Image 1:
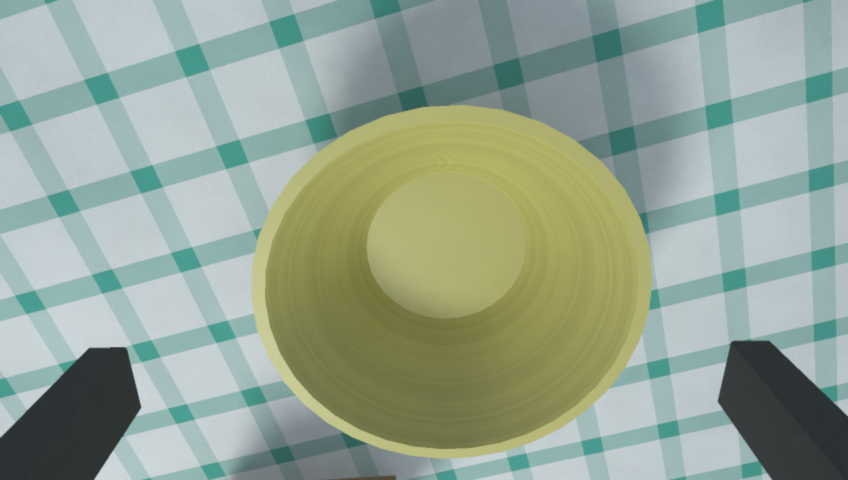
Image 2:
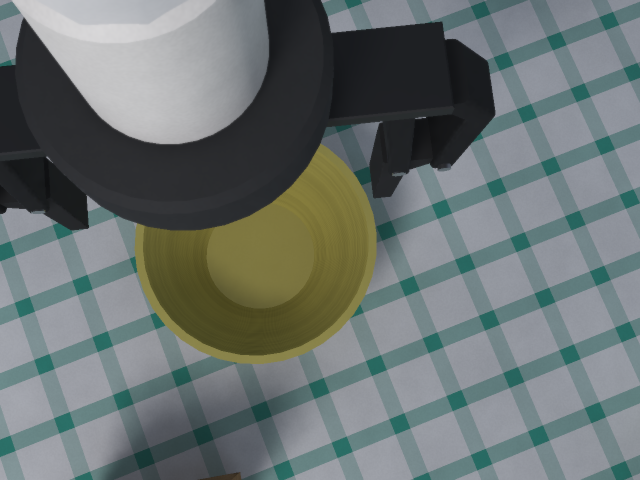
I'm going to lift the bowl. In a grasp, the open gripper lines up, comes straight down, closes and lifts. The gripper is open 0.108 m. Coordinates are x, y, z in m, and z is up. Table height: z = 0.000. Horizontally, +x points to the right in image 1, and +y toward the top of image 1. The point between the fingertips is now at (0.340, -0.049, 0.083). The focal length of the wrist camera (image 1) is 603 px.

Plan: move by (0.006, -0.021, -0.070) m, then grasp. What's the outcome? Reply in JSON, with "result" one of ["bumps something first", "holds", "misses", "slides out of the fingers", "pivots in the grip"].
{"result": "holds"}

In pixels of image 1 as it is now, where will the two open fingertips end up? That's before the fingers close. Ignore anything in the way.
(269, 295) and (624, 291)

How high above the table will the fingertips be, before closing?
0.013 m
